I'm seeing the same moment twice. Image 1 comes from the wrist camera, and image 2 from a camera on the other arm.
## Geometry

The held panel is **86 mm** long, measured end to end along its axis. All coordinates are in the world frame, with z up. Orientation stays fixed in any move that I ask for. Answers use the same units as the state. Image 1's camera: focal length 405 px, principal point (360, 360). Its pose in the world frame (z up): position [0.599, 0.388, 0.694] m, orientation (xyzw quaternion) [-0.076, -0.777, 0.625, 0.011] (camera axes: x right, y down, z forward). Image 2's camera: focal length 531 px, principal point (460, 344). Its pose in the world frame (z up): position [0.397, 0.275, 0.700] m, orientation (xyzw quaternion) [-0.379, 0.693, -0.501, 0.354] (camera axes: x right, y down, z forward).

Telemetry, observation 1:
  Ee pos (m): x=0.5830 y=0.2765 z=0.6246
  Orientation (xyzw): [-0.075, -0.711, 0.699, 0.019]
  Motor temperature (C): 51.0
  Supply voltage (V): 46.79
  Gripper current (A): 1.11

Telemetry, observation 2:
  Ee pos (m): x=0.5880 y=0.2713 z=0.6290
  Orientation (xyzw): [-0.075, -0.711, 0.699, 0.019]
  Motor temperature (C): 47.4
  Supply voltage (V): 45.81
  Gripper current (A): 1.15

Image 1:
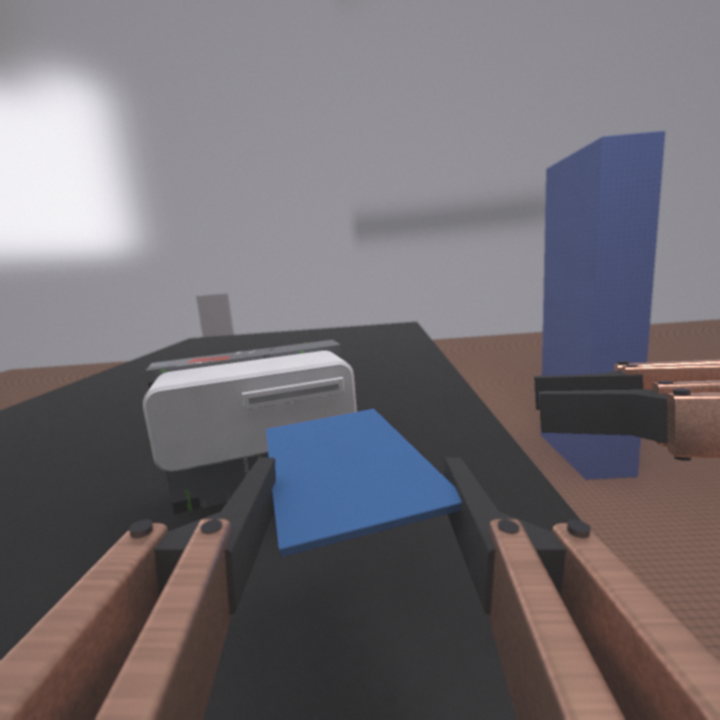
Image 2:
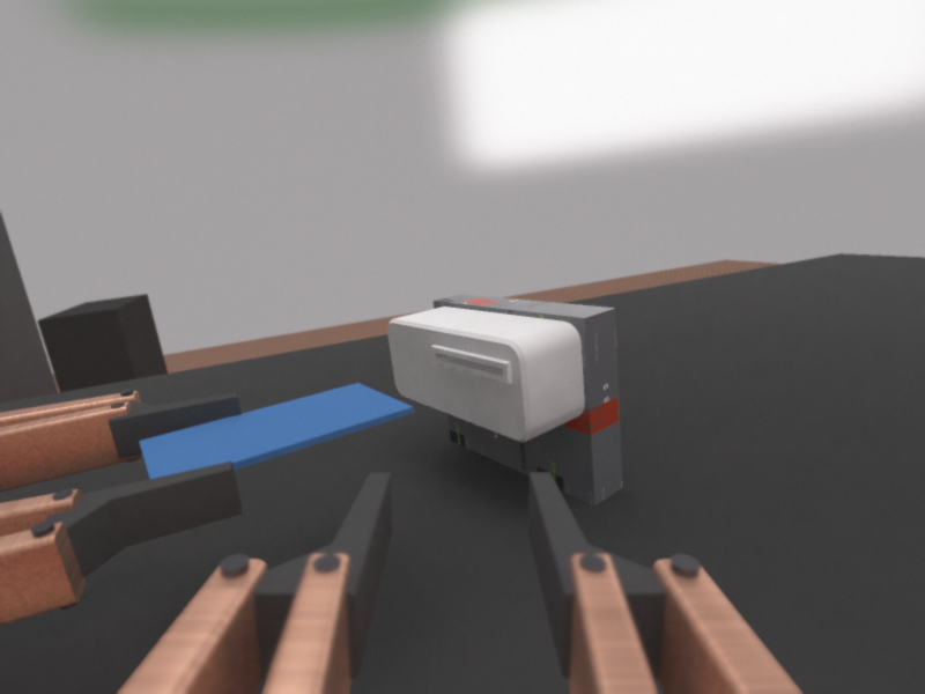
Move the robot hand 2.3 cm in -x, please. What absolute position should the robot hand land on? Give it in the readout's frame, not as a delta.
x=0.5650 y=0.2713 z=0.6290

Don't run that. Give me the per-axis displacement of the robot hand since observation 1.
x=0.0050 y=-0.0052 z=0.0044
